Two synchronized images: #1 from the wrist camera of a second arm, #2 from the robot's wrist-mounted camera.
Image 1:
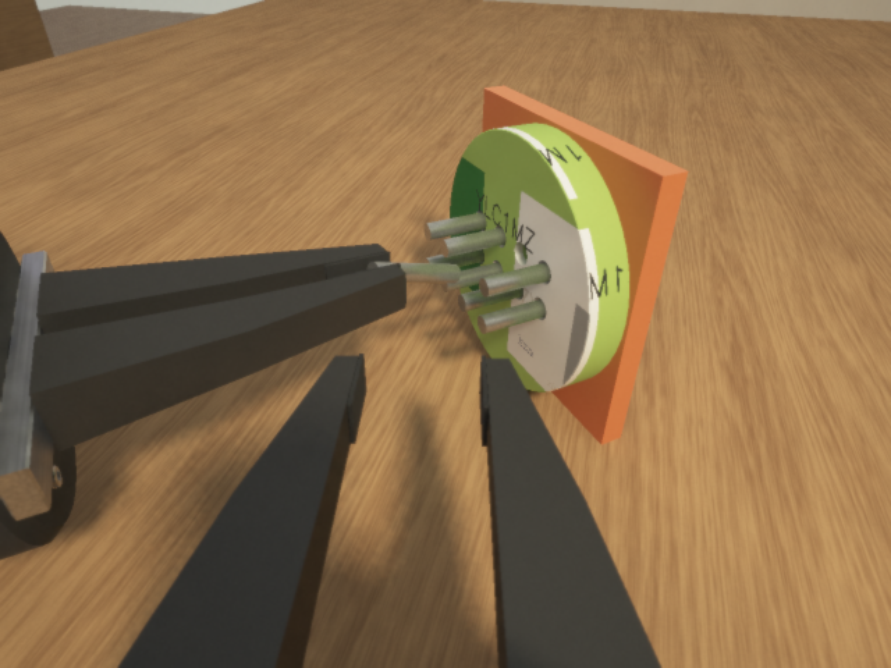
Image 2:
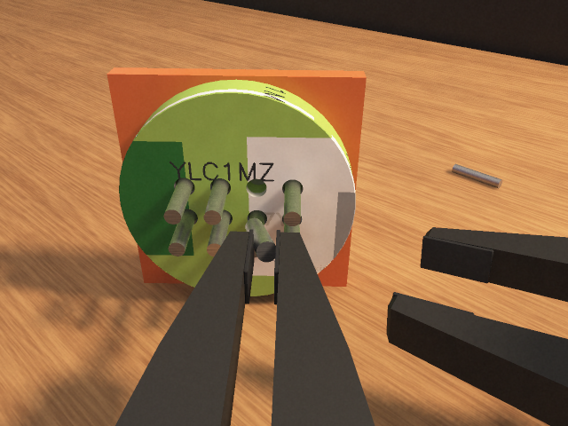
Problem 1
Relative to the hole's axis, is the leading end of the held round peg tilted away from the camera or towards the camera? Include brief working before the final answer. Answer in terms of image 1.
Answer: If it were straight, the held round peg would be seen about 67° from end-on
It's seen about 47° from end-on
Its rear end leans 67 - 47 = 20° towards the camera, so its leading end points away from the camera
Answer: Away
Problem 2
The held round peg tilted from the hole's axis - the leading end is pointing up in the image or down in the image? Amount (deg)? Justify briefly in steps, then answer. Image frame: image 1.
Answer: Leading end at (454, 273)
10 mm back along its center line: (429, 273)
If it were straight, that would be at (424, 280)
The difference has a component of 6.2 px up in the image
At about 3.39 px/mm, that's 6.2 / 3.39 = 1.8 mm
Its rear end leans asin(1.8 / 10) = 10° that way, so its leading end points down in the image
Answer: 10° down
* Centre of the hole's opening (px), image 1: (520, 253)
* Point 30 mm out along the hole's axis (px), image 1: (435, 273)
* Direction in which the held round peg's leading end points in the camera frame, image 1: [0.74, -0.05, 0.67]
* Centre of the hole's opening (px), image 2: (256, 188)
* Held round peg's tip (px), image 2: (254, 226)
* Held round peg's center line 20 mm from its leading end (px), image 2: (262, 242)
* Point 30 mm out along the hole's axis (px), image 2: (250, 234)
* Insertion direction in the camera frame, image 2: [0.02, -0.52, 0.85]
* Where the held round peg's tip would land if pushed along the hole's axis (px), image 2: (258, 190)
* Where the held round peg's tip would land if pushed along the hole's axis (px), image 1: (522, 257)
